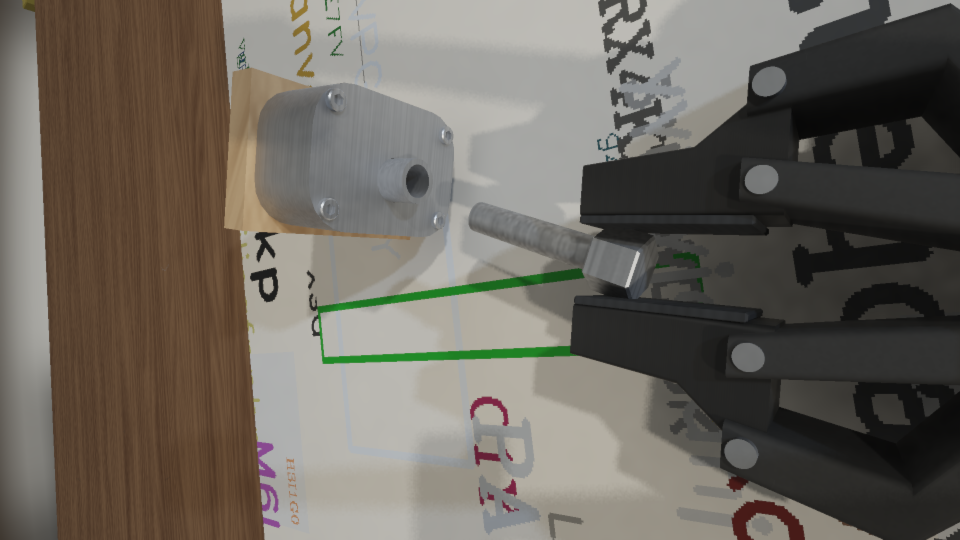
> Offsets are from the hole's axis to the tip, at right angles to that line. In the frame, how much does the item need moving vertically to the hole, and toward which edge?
8 mm, toward the top edge

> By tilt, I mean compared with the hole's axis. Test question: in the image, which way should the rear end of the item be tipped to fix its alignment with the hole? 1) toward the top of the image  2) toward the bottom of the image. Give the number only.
1

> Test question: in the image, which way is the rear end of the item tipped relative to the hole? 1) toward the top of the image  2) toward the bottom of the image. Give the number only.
2

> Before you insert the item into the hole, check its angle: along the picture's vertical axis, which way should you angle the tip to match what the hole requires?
Down

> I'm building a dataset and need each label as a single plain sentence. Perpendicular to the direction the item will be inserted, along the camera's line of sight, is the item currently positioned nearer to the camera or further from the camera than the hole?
It is positioned further from the camera.

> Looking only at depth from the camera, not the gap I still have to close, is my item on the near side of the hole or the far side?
It's on the far side.

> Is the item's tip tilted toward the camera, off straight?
No.
